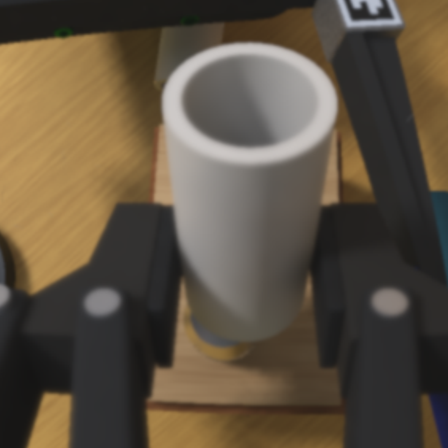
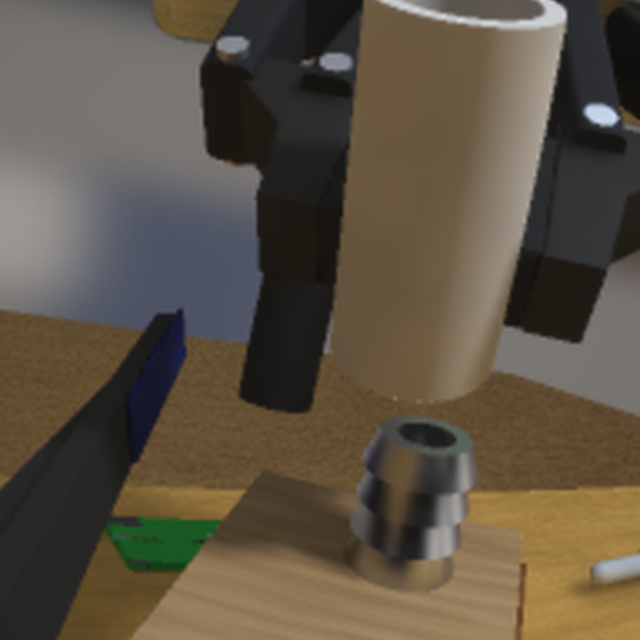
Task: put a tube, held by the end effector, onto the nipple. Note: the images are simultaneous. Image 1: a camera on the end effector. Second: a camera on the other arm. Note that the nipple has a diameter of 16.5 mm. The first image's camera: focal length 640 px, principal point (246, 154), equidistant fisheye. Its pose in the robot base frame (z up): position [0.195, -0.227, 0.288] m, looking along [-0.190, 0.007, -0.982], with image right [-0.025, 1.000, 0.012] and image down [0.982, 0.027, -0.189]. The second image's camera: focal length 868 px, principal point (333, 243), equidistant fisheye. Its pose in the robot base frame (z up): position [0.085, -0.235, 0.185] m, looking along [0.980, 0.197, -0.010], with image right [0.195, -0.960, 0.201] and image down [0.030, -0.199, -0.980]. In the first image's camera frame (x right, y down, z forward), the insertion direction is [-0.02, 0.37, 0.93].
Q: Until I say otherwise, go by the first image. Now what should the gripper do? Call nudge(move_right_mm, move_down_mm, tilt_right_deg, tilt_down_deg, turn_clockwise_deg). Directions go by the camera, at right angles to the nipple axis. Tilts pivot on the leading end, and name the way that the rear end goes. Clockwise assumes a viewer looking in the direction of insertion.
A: nudge(-4.2, 3.3, 0, 20, 0)
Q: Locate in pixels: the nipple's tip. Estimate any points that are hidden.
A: (222, 315)
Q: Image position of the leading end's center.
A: (245, 288)
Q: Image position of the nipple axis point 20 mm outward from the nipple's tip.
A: (220, 299)
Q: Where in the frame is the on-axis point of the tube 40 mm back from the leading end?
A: (248, 134)
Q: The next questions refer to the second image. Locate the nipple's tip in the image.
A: (427, 434)
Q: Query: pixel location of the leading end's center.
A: (412, 349)
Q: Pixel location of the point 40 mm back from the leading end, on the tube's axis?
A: (458, 54)
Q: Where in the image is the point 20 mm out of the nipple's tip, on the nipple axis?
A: (456, 296)
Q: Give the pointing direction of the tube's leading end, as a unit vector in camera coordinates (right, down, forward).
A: [-0.08, 0.85, 0.51]
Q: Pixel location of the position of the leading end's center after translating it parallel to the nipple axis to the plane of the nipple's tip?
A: (394, 437)
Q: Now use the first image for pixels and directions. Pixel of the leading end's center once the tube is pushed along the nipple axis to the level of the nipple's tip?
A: (244, 299)
